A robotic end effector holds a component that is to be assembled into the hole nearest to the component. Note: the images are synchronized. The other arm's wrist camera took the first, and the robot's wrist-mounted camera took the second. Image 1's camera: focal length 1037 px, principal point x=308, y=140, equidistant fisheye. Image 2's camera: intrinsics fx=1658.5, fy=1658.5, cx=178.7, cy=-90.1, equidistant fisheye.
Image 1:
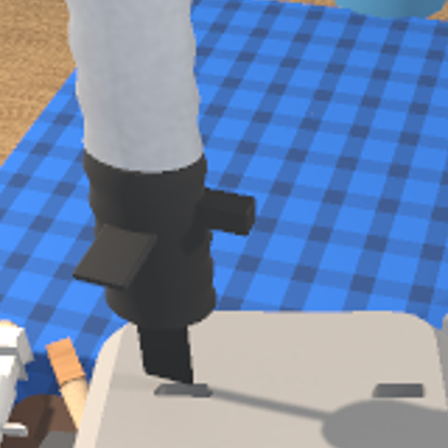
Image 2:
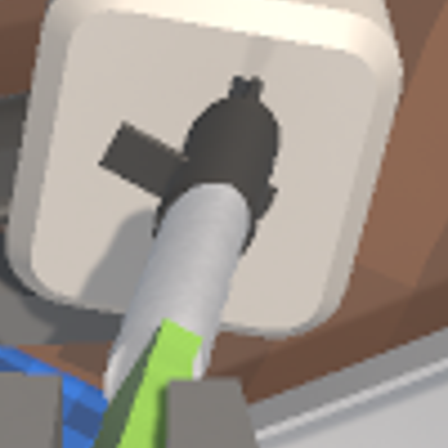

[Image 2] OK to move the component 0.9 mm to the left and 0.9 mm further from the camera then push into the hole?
Not yet. Swing the component's rear end 9 deg to the right and 2 deg further from the camera, pivoting on its tip. Twist it 16 deg anticlockwise, as seen from its rear end. Then make that move, and guide it straight in.
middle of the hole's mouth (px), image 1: x=183, y=389
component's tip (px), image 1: x=170, y=375
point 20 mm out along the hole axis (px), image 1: x=166, y=182
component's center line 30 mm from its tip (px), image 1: x=134, y=72
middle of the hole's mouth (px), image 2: x=237, y=102
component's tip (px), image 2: x=248, y=97
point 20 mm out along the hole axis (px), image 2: x=244, y=219
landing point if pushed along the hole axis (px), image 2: x=247, y=92
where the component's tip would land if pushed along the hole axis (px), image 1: x=171, y=384
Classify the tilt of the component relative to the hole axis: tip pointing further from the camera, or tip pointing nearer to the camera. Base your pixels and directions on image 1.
further
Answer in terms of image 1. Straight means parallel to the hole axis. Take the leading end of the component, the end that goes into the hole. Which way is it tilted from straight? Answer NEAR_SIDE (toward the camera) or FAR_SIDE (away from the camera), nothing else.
FAR_SIDE
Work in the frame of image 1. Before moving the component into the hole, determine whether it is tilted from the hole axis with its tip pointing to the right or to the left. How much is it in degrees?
right, 1 deg
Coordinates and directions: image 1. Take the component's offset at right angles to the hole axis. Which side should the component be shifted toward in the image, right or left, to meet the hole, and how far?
Right, 1.0 mm
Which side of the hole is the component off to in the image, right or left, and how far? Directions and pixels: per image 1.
Left, 1.0 mm
